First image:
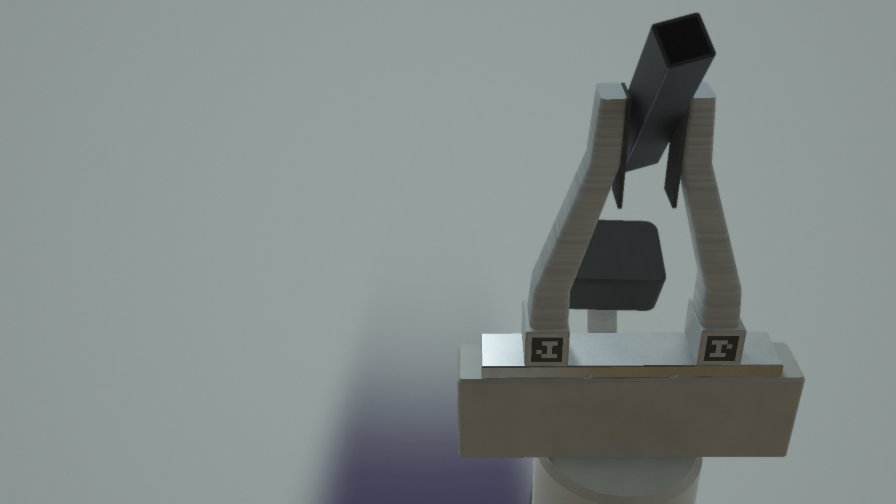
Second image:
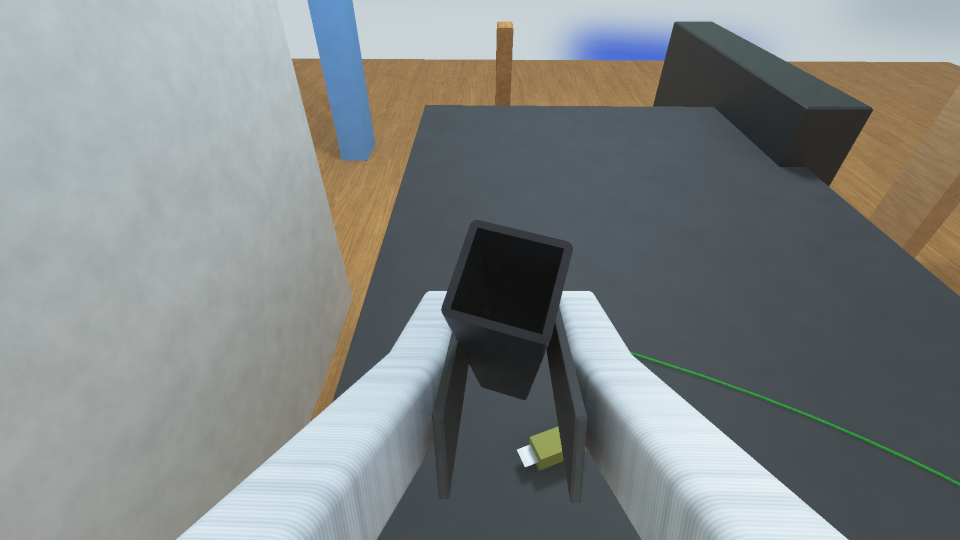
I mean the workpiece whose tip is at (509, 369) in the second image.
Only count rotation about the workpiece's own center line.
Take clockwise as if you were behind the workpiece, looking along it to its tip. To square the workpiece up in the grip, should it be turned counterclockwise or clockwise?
Counterclockwise

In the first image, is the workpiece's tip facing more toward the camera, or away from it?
Toward

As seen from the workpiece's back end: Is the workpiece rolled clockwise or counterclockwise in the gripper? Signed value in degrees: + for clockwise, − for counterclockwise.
16
